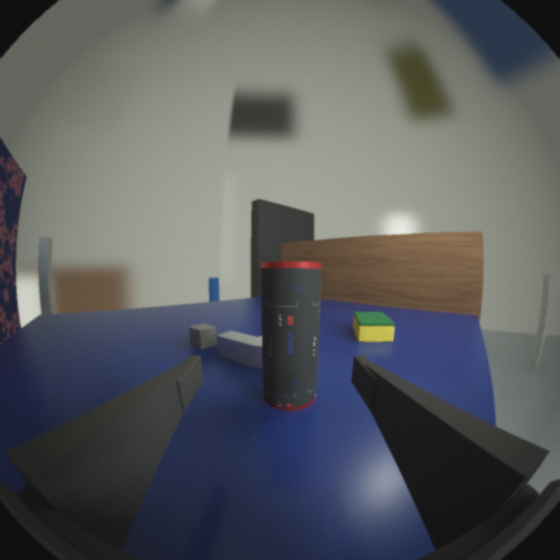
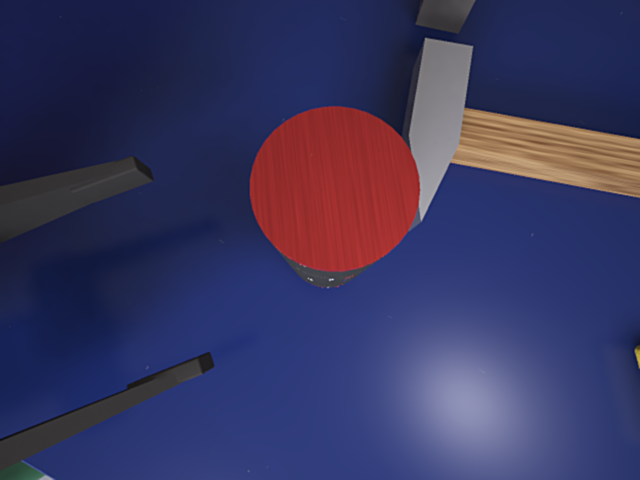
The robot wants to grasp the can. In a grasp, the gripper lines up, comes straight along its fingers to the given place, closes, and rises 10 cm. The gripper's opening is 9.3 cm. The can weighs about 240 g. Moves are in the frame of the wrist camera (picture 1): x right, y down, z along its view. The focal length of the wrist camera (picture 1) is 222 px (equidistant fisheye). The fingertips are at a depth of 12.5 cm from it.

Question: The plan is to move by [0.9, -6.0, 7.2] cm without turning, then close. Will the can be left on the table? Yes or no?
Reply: No
